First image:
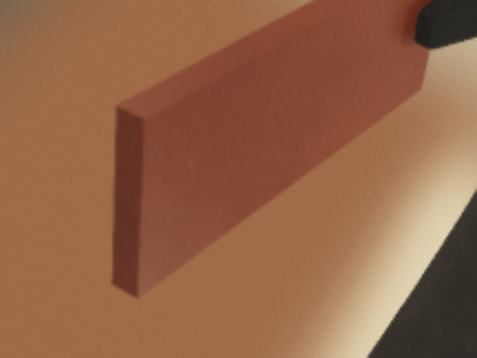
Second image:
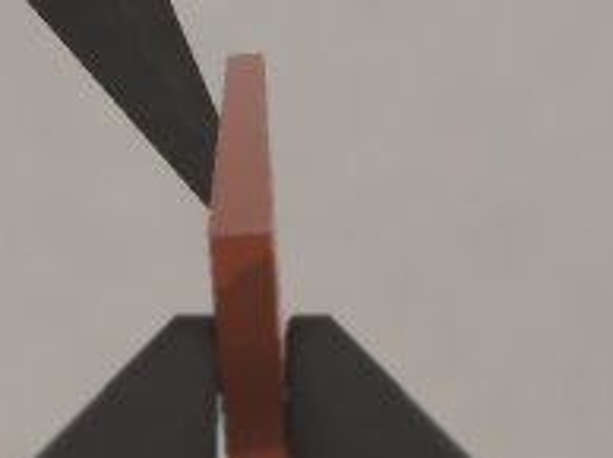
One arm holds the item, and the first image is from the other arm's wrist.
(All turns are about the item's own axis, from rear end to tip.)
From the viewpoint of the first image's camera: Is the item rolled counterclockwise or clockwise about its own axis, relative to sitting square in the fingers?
clockwise

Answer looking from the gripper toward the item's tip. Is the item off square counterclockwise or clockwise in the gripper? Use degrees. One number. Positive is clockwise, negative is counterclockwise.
-4

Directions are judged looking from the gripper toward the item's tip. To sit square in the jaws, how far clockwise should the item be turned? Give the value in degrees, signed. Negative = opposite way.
4
